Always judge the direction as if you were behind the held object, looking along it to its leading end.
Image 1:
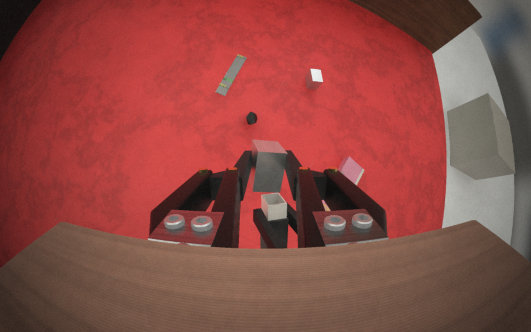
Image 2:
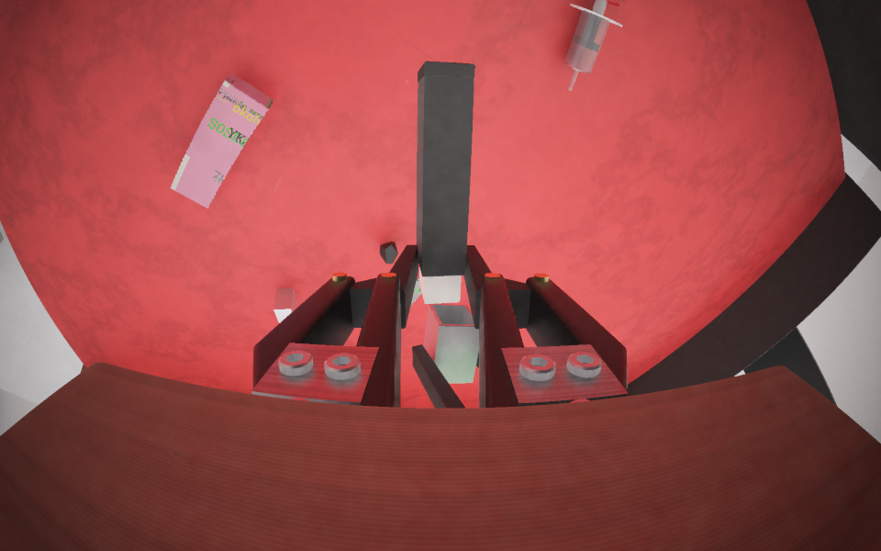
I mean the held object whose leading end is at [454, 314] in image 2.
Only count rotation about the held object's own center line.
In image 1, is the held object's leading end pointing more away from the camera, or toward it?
Away
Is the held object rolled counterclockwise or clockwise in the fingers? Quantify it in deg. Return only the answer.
Counterclockwise, 12 deg
